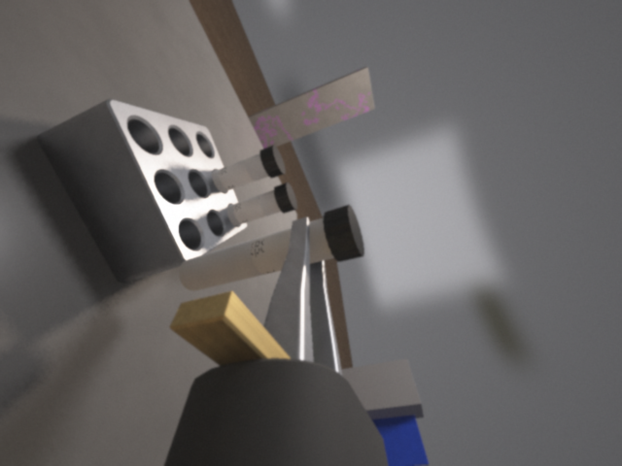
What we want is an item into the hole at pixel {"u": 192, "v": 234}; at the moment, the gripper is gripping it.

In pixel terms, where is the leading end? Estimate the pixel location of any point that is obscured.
[192, 274]

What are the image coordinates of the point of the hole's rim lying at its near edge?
[180, 236]

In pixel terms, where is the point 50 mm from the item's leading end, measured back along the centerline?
[245, 260]

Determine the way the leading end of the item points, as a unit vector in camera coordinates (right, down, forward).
[-0.90, 0.26, 0.34]

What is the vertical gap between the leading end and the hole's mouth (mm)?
1.8 mm

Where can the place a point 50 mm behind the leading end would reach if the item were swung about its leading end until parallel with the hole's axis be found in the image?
[250, 258]

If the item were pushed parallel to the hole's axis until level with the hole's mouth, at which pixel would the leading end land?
[190, 275]

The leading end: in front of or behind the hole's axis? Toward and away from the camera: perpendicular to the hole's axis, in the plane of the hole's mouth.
in front

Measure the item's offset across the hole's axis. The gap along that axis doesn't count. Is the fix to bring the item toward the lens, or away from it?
Away from the lens, 16.6 mm.

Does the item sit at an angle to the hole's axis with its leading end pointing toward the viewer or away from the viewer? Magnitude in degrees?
away, 8°

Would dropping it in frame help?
No

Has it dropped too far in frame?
Yes
